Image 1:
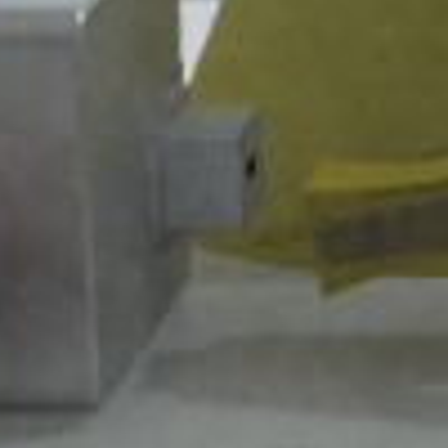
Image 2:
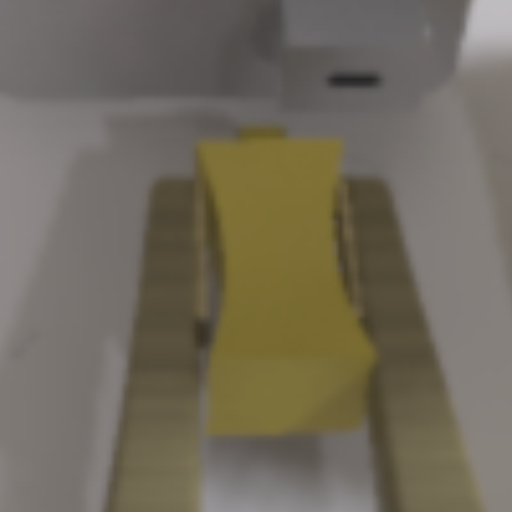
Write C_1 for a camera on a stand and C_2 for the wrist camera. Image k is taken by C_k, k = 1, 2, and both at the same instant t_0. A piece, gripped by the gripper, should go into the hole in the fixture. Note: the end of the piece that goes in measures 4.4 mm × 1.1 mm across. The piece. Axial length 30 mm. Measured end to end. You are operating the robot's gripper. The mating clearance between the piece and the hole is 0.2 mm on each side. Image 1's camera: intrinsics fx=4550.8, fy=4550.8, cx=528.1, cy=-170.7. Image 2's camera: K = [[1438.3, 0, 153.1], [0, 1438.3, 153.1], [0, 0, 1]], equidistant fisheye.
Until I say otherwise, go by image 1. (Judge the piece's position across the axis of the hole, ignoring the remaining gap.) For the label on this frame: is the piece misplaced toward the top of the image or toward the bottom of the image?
Bottom
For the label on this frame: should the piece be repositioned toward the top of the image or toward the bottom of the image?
Top
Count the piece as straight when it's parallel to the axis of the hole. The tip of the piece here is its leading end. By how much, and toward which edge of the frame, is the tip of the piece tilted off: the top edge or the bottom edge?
9° toward the bottom edge
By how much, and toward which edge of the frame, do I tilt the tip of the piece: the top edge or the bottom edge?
9° toward the top edge
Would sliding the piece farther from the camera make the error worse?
No
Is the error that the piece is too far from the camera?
No
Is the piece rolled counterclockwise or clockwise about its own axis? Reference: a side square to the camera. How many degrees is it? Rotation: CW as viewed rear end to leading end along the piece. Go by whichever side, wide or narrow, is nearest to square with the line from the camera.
Can't tell exactly from this view: somewhere between 18° clockwise and 28° counterclockwise. I'd look again from closer, or from another side.
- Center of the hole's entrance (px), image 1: (251, 167)
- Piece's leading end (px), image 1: (257, 238)
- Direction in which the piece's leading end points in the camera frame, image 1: [-0.98, 0.17, 0.13]
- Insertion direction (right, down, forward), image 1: [-0.99, 0.01, 0.12]
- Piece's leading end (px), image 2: (261, 129)
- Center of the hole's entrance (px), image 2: (354, 80)
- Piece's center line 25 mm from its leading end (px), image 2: (283, 348)
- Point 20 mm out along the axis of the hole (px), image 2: (374, 271)
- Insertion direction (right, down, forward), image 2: [-0.01, -0.83, 0.56]
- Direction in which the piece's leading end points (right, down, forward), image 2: [-0.02, -0.73, 0.69]
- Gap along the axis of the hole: 1.8 mm
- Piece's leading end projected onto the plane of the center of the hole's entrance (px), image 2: (260, 113)
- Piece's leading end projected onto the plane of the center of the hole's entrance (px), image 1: (239, 238)
